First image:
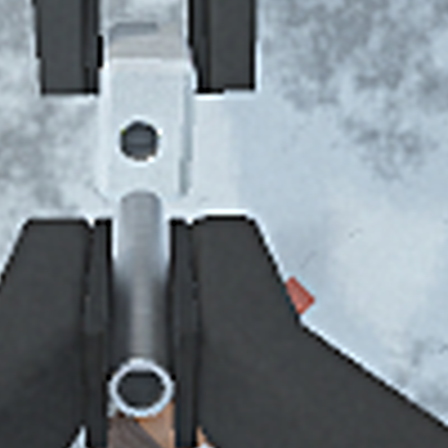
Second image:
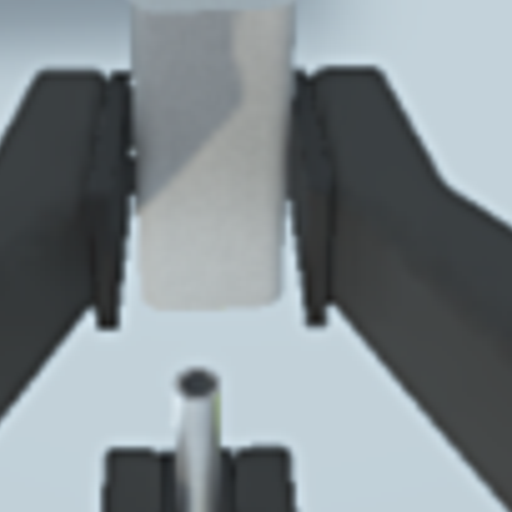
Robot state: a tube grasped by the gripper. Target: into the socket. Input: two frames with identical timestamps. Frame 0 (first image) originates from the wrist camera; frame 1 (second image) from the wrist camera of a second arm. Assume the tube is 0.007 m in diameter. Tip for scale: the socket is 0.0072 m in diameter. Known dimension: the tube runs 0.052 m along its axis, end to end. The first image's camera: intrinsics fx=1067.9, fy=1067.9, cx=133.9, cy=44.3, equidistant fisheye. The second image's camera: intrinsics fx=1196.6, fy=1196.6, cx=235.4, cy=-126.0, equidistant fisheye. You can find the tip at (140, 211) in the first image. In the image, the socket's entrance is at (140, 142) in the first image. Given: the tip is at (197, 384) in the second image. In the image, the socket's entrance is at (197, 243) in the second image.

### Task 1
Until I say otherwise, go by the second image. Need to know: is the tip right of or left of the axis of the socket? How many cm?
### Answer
0.0 cm
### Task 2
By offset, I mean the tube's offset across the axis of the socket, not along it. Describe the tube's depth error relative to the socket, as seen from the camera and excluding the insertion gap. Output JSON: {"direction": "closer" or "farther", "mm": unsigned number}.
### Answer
{"direction": "farther", "mm": 3}
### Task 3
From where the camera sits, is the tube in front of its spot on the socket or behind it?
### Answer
behind
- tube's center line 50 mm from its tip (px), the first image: (140, 380)
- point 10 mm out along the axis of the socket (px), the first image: (140, 158)
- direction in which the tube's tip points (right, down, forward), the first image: [0.00, -0.21, 0.98]
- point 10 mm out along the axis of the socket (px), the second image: (197, 299)
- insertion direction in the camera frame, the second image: [0.02, -0.92, -0.40]
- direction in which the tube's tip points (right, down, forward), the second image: [0.02, -0.90, -0.43]
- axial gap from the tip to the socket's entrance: 3.0 cm
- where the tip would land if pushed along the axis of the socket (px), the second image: (197, 230)
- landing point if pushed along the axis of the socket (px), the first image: (140, 156)
